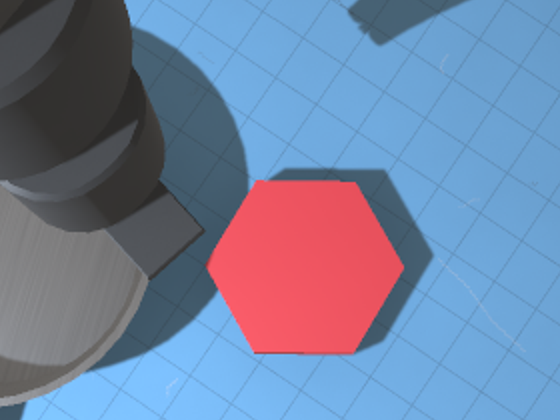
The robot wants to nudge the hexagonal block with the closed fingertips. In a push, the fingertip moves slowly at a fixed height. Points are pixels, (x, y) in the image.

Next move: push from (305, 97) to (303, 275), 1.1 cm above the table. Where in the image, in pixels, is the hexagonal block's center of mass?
(304, 268)

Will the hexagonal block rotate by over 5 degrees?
No
